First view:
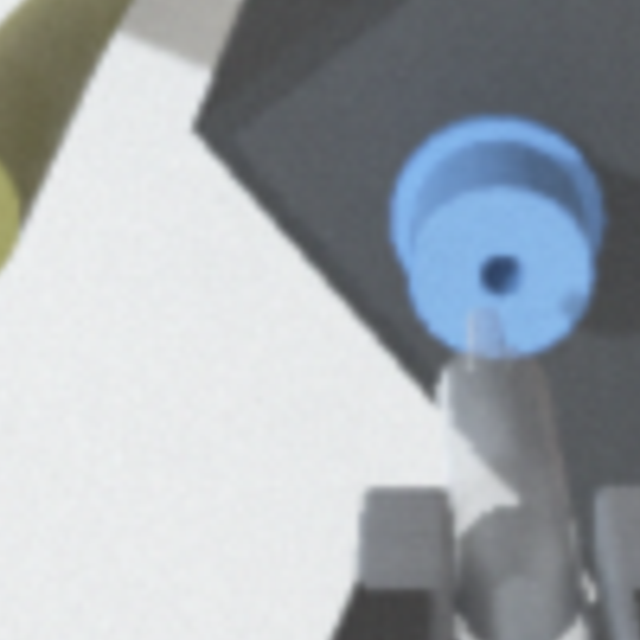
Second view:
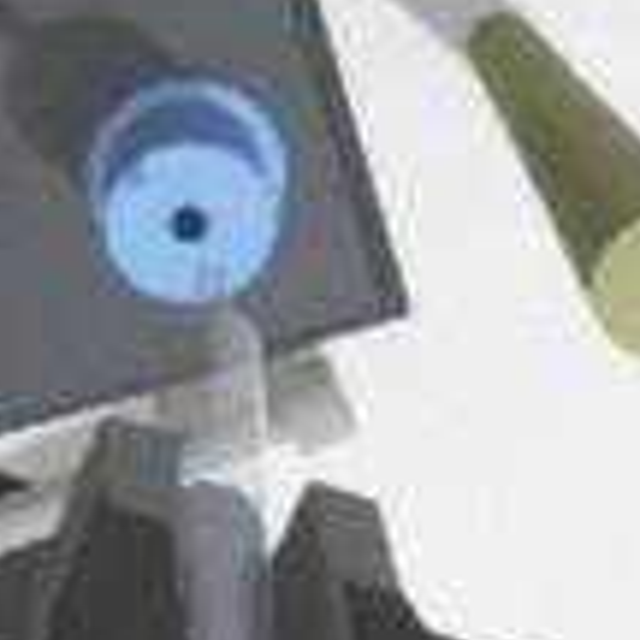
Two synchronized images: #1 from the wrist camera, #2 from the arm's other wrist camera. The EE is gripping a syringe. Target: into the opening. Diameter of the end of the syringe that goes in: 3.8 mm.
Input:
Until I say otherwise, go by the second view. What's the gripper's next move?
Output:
Tilt the syringe's back end 3 deg to the right, pivoting on its leading end. Move the syringe 2 mm to the left and 1 mm nearer to the camera. Then push it straight in.
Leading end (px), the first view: (484, 321)
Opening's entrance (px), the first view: (501, 275)
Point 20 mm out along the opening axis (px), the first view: (507, 363)
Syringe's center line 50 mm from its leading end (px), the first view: (518, 594)
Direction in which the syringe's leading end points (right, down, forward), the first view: [-0.03, -0.30, 0.95]
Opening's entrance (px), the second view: (189, 224)
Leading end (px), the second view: (209, 273)
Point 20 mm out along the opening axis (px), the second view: (195, 303)
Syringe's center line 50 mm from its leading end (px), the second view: (207, 566)
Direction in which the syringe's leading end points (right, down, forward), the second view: [0.04, -0.38, 0.92]
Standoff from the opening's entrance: 11 mm
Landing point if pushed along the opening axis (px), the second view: (205, 231)
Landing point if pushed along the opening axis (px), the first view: (482, 274)
